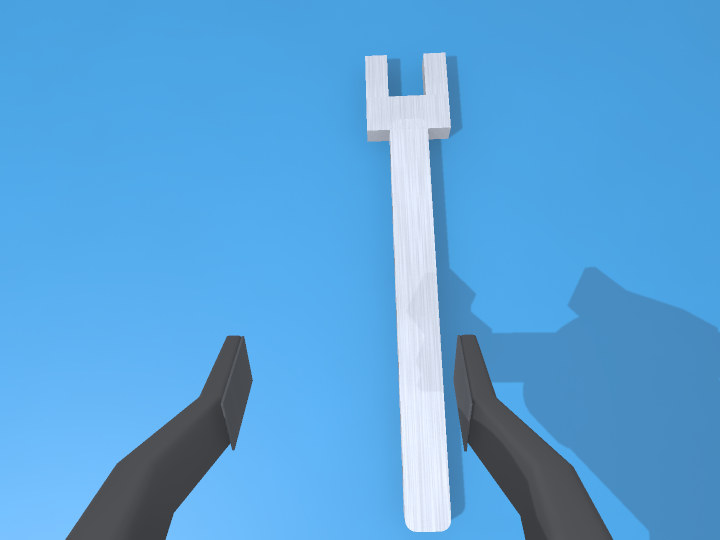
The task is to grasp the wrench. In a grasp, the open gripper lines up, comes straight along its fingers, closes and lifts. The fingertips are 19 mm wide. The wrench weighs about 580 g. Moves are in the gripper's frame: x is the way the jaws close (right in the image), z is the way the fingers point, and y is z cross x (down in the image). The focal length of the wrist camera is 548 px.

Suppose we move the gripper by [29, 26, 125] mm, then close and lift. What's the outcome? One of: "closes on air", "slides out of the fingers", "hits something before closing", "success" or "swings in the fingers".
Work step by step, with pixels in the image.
Open fingertips: [356, 230] and [480, 228]
Their height above the table: 9 mm
Way in: clear.
The fingers overlap it by 17 mm from their tips.
Width at the pads: 21 mm
Once gripped, the pads press on it head-on.
Weight: about 580 g
Center of mass: [413, 246]
The pads can hold that.
Answer: success
